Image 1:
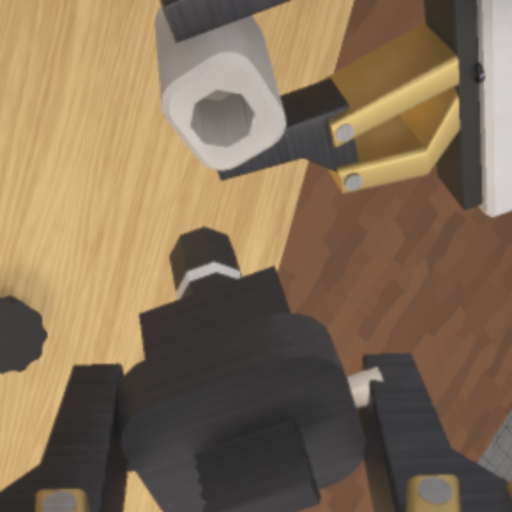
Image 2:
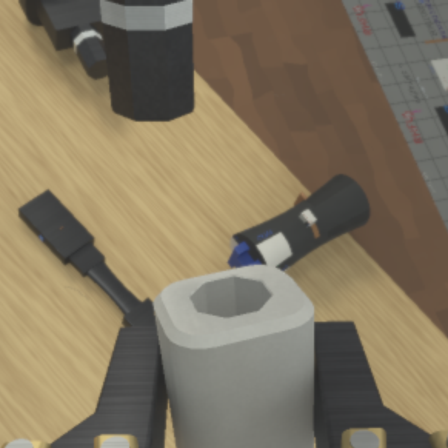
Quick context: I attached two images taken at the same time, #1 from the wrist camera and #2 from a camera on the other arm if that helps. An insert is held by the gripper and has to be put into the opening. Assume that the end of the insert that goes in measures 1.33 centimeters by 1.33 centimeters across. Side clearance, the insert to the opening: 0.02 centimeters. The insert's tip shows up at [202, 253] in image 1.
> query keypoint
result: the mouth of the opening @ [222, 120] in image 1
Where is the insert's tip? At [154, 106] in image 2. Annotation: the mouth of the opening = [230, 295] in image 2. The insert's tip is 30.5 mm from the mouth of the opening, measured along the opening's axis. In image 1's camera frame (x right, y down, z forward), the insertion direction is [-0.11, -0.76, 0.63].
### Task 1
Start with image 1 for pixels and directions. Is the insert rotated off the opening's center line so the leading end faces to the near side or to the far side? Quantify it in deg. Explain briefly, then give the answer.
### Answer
Leading end at [202, 253]
50 mm back along its center line: [243, 423]
If it were straight, that would be at [224, 443]
The difference has a component of 15.6 px to the near side
At about 3.47 px/mm, that's 15.6 / 3.47 = 4.5 mm
Its rear end leans asin(4.5 / 50) = 5° that way, so its leading end points to the far side
So: far side, 5°

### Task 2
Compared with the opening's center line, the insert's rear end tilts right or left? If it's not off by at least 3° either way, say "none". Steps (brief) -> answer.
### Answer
Leading end at [202, 253]
50 mm back along its center line: [243, 423]
If it were straight, that would be at [224, 443]
The difference has a component of 21.7 px right
At about 5.85 px/mm, that's 21.7 / 5.85 = 3.7 mm
Its rear end leans asin(3.7 / 50) = 4° that way, so its leading end points left
So: right

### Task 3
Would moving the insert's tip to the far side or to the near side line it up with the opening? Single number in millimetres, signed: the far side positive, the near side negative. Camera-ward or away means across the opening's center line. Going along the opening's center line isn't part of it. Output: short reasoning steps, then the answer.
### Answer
Image 1: leading end at [202, 253], opening at [222, 120]
Image 2: leading end at [154, 106], opening at [230, 295]
Let g be the gap along the axis, d the offset away from image 1's camera, and s the offset to the right in image 1
s ≈ -8.5 mm
In image 1 it looks 25.8 mm out along the axis: 0.53 g + 0.85 d + 0.04 s = 25.8
In image 2 it looks 31.7 mm out along the axis: 0.87 g + 0.09 d - 0.49 s = 31.7
Solving: g = 30.4 mm, d = 11.8 mm
So: -11.8
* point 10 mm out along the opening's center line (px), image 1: [226, 145]
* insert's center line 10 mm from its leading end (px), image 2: [149, 41]
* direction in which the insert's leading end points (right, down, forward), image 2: [-0.01, 0.75, 0.66]
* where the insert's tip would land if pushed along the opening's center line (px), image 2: [175, 271]
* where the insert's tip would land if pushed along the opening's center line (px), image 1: [192, 169]
